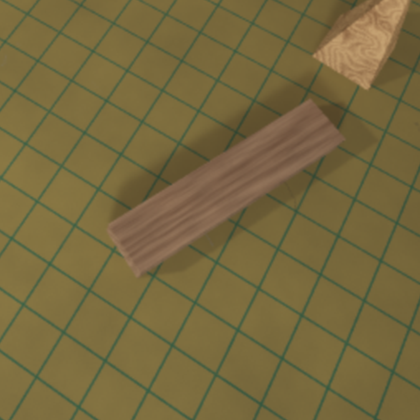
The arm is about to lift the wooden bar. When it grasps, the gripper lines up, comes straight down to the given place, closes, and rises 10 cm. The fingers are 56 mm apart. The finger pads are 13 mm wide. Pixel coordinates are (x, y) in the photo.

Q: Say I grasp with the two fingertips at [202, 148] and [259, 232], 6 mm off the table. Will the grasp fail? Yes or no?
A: No
